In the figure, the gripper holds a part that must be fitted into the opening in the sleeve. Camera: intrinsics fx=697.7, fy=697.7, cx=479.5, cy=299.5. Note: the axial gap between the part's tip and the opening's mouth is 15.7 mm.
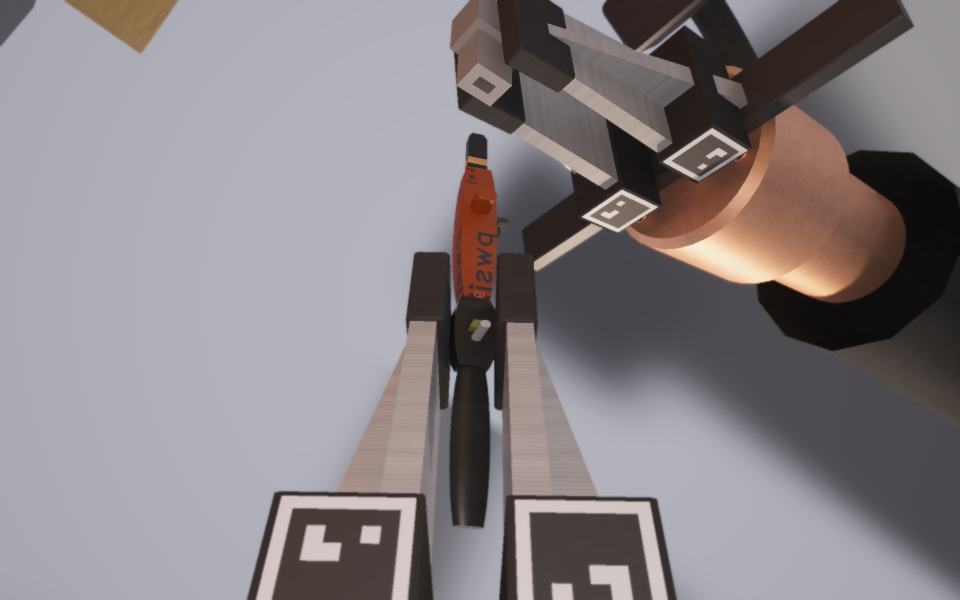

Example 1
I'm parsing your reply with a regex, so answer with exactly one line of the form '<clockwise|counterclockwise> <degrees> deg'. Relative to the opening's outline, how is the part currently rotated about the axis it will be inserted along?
counterclockwise 21 deg
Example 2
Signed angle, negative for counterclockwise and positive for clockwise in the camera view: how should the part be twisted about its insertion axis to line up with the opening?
21°
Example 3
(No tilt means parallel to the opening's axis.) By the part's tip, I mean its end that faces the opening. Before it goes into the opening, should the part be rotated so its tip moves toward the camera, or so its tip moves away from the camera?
It should be rotated so its tip moves away from the camera.
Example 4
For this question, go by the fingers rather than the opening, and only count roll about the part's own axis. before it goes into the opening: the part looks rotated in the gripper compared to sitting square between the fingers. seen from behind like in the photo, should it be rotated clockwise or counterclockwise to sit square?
counterclockwise
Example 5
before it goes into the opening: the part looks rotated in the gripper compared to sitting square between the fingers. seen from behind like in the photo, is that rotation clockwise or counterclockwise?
clockwise
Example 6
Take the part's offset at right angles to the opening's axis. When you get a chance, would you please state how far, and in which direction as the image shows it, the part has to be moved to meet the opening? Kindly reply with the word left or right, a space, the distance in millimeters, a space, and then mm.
right 1 mm
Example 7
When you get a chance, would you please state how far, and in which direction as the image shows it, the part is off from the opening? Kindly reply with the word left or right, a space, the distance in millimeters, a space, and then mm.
left 1 mm
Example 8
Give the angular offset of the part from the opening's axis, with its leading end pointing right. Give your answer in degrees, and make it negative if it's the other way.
-1
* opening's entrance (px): x=484, y=85
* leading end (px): x=476, y=135
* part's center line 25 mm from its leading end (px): x=474, y=236
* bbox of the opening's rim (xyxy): [471, 76, 496, 94]
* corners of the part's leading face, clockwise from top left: x=472, y=132, x=483, y=134, x=481, y=139, x=470, y=136
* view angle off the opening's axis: 41°
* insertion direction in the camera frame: [0.03, -0.85, 0.53]
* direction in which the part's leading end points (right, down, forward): [0.01, -0.88, 0.47]
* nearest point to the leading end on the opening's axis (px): x=482, y=136
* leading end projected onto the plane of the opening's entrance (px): x=479, y=84
